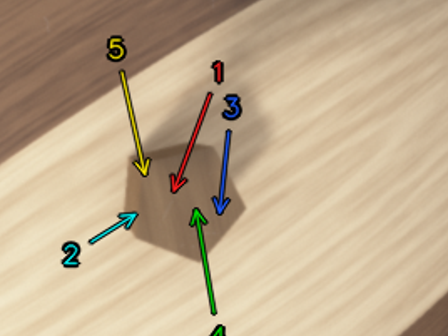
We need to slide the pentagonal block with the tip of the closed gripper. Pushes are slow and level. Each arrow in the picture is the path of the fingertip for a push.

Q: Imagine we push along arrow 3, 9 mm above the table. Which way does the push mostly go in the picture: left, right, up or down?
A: down

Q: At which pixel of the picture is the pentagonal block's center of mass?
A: (177, 197)

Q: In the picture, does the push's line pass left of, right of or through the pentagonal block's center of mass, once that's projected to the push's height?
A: Right of it

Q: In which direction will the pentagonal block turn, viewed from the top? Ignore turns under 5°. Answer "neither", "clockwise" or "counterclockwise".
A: clockwise
